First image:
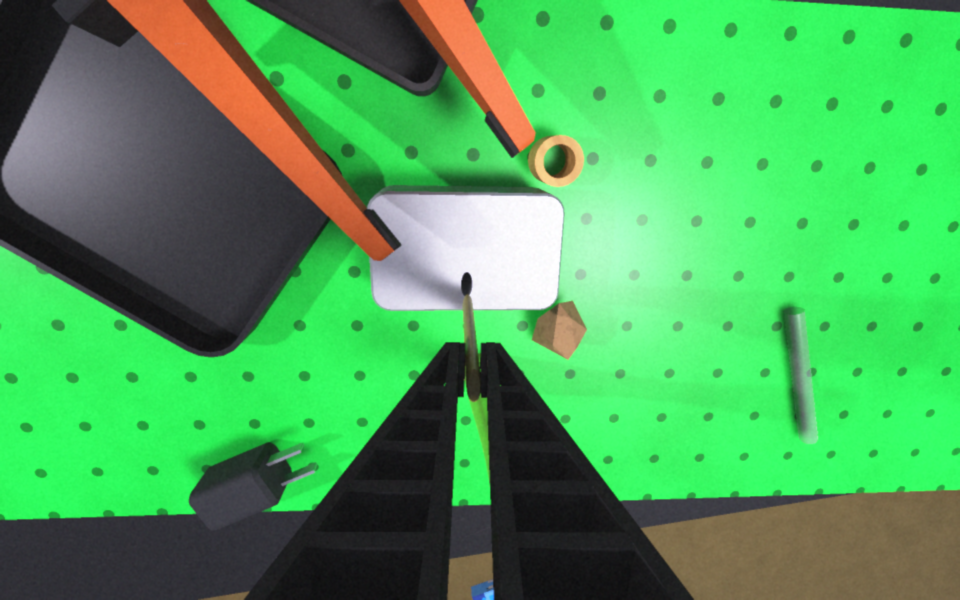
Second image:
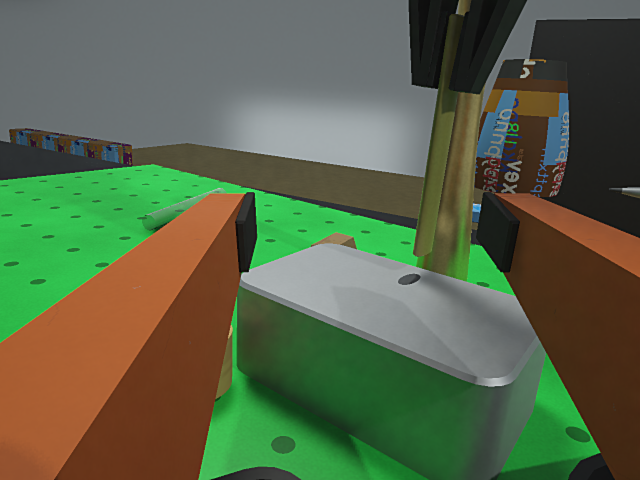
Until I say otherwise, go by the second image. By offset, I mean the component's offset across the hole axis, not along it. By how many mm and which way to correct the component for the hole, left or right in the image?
2.7 mm left
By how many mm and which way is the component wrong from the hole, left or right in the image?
2.7 mm right
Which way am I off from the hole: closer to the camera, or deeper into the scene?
Deeper into the scene.
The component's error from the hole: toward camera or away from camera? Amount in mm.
Away from camera, 6.4 mm.
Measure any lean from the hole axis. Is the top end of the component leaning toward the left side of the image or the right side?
Right side
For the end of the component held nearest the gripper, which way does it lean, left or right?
right
